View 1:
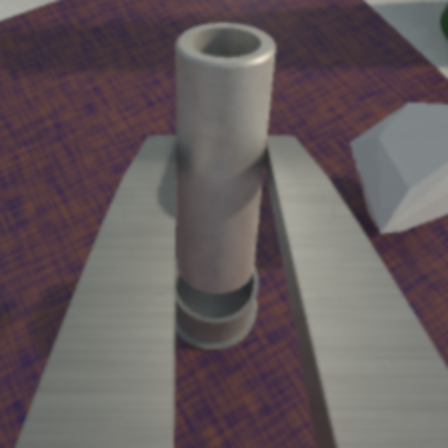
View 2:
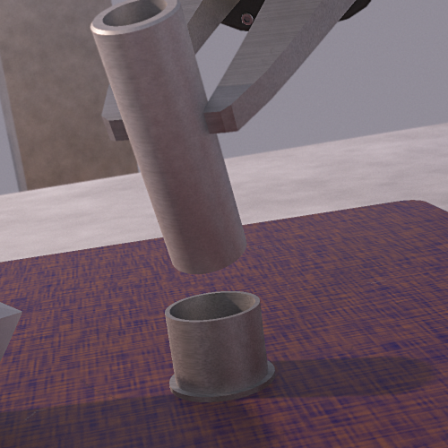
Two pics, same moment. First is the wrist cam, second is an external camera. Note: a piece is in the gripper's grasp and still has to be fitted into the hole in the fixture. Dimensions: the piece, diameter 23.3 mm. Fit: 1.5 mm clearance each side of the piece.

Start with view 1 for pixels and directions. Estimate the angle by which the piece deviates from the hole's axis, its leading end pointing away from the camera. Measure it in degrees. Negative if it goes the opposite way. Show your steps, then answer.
If it were straight, the piece would be seen about 23° from end-on
It's seen about 44° from end-on
Its upper end leans 44 - 23 = 21° farther from the camera, so its leading end points closer to the camera
So: -21

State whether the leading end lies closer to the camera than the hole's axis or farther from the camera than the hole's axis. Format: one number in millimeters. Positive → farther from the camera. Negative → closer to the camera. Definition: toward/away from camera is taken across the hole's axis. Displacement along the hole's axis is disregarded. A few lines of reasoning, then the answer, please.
View 1: leading end at [215, 264], hole at [214, 279]
View 2: leading end at [208, 250], hole at [212, 305]
Let g be the gap along the axis, d the offset away from view 1's camera, and s the offset to the right in view 1
s ≈ -0.3 mm
In view 1 it looks 4.5 mm out along the axis: 0.37 g + 0.93 d = 4.5
In view 2 it looks 16.5 mm out along the axis: 0.96 g - 0.25 d + 0.16 s = 16.5
Solving: g = 16.8 mm, d = -1.8 mm
So: -1.8

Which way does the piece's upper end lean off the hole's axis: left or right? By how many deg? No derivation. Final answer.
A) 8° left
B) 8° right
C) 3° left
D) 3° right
C

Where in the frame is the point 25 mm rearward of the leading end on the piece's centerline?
[218, 201]

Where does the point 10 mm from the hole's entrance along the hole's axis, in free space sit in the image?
[215, 267]

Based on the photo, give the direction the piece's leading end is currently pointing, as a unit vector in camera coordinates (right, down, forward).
[0.01, 0.82, 0.58]

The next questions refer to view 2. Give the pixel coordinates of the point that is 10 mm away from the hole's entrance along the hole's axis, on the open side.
[208, 274]

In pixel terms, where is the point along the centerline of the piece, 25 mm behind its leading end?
[186, 178]

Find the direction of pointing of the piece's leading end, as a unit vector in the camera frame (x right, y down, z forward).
[0.20, 0.76, 0.62]

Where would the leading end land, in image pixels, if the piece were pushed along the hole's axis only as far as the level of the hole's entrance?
[216, 303]

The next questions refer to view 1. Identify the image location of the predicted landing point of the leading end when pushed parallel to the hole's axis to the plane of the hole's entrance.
[212, 284]
